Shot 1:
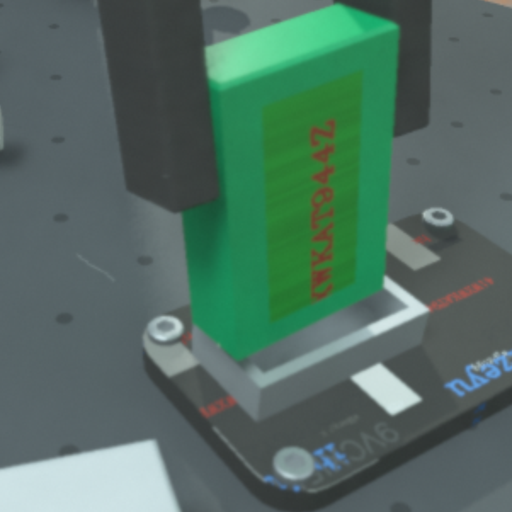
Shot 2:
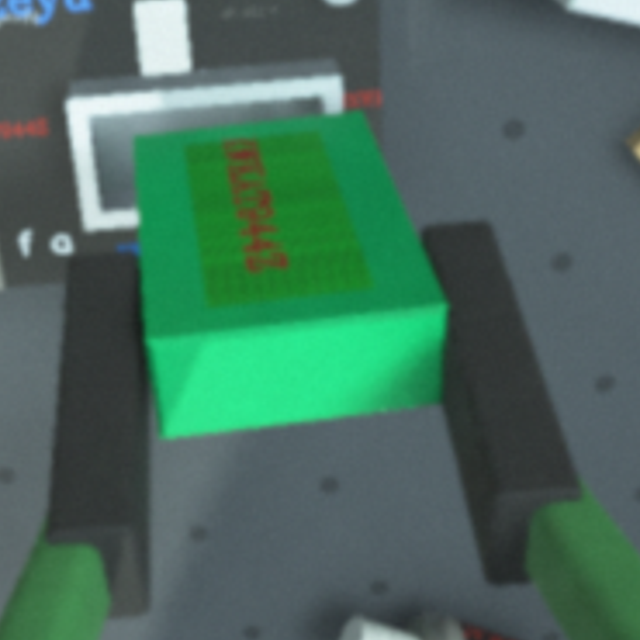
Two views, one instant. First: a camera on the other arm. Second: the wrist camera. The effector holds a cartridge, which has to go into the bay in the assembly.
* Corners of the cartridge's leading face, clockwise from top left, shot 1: (198,326), (333,262), (378,291), (238,360)
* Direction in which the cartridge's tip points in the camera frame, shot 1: [0.09, 0.78, 0.62]

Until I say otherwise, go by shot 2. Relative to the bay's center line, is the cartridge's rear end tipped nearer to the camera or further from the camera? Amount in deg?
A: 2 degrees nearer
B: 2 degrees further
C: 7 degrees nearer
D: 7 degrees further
D

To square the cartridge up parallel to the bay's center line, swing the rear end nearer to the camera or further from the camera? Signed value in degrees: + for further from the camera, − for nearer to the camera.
-7
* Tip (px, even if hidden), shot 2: (250,163)
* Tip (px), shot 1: (289,308)
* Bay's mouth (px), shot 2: (210,154)
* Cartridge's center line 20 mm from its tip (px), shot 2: (268,239)
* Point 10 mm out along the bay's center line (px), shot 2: (211,182)
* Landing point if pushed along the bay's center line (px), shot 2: (249,154)
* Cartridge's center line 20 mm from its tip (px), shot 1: (286,209)
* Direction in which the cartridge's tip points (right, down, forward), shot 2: [-0.10, -0.49, 0.86]

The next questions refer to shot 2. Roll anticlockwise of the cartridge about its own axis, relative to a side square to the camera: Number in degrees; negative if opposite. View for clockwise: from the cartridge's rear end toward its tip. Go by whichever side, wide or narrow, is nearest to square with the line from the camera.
-8

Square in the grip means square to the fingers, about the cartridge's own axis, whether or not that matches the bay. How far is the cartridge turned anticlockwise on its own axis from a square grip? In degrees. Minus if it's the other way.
0
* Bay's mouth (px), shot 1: (312,315)
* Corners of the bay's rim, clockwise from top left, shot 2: (86,115), (323,94), (329,193), (100,212)
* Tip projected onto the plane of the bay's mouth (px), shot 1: (286,324)
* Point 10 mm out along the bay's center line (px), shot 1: (319,270)

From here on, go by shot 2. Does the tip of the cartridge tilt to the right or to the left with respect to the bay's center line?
Left

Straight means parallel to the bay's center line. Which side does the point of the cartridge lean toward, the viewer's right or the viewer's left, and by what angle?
The viewer's left, 3°
